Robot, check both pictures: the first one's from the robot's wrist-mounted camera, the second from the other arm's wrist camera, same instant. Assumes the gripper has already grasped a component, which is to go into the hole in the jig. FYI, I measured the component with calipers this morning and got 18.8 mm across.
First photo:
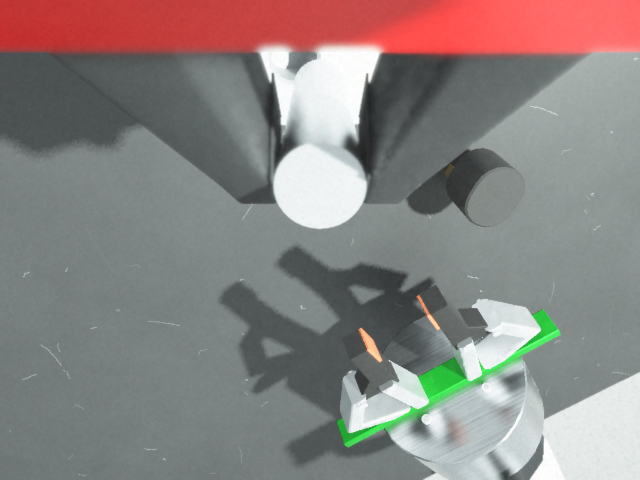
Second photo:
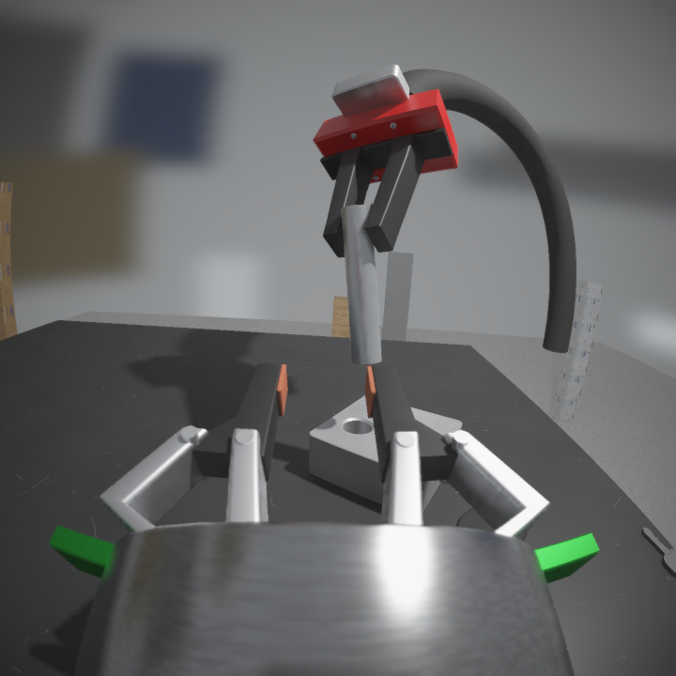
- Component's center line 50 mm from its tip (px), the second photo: (361, 281)
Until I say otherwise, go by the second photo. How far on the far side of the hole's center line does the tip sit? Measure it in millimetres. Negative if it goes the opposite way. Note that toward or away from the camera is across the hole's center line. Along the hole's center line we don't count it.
-0.4
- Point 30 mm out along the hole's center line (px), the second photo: (361, 385)
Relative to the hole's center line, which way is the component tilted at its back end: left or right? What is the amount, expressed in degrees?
Left, 8 degrees
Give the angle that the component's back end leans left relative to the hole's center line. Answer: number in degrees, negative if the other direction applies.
8
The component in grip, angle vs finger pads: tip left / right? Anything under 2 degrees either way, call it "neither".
neither
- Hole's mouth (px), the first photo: (294, 58)
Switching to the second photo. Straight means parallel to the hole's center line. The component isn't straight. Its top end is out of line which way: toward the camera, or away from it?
away
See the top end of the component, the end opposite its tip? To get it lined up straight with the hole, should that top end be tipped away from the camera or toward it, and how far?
Toward the camera, 8 degrees.
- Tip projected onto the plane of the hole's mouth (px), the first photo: (300, 56)
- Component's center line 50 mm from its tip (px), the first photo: (319, 124)
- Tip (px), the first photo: (319, 86)
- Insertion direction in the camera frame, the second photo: [-0.05, 0.96, 0.26]
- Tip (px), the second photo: (366, 361)
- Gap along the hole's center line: 46.8 mm
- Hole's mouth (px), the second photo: (357, 425)
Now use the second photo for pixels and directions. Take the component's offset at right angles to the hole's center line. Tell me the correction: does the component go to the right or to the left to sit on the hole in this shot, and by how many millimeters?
To the left, 2.3 millimeters
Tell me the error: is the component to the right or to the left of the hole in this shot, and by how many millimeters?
To the right, 2.3 millimeters
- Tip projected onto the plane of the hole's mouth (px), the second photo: (360, 426)
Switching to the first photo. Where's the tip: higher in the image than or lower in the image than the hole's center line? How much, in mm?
Higher, 0.5 mm
